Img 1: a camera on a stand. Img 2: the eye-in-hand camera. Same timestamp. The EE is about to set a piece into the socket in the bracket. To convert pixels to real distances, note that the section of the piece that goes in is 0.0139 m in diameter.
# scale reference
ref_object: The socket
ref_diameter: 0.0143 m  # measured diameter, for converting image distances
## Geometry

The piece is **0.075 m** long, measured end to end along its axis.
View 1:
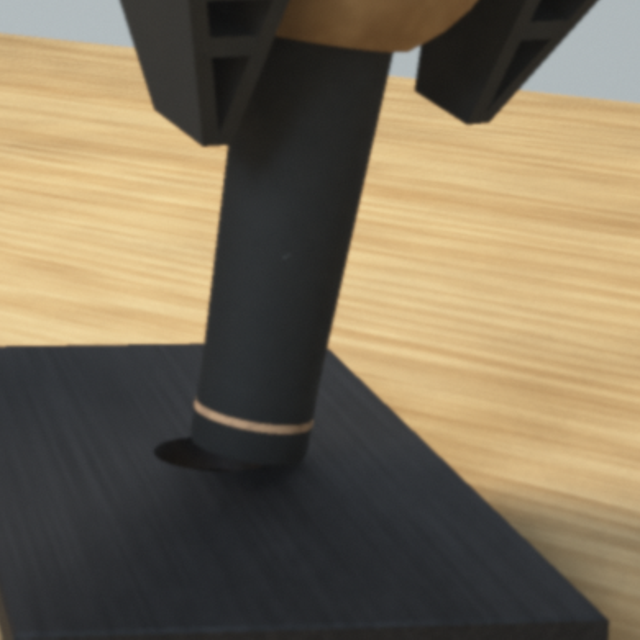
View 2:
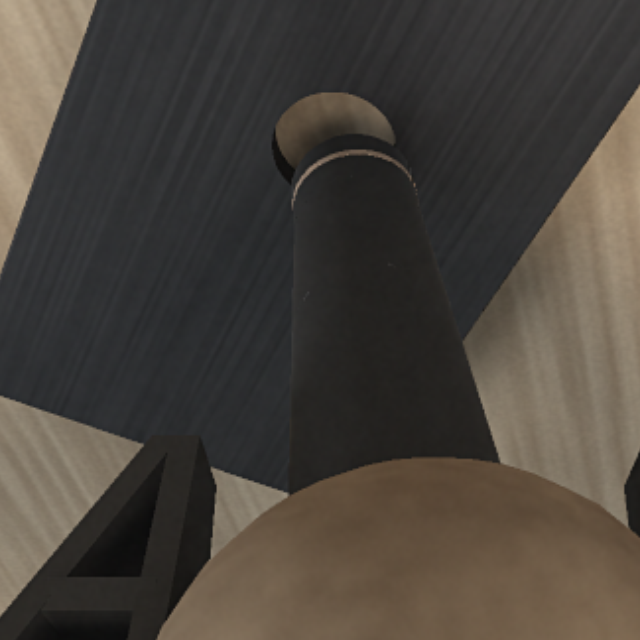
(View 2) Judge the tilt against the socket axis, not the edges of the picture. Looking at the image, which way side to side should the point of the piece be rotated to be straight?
Right

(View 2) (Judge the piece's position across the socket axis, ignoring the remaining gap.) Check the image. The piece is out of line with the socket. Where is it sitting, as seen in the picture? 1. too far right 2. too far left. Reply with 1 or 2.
1

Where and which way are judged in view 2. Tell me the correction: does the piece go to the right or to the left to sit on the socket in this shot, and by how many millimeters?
To the left, 2 millimeters

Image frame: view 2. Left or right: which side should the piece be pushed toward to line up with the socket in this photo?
left

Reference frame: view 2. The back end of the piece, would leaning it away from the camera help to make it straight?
No

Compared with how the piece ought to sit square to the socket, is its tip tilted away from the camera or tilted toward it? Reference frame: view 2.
Toward it

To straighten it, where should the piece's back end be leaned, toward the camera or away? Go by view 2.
It should be leaned toward the camera.

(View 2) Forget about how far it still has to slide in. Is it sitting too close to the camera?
No

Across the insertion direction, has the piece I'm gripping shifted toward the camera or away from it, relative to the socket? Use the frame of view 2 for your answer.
It has shifted away from the camera.
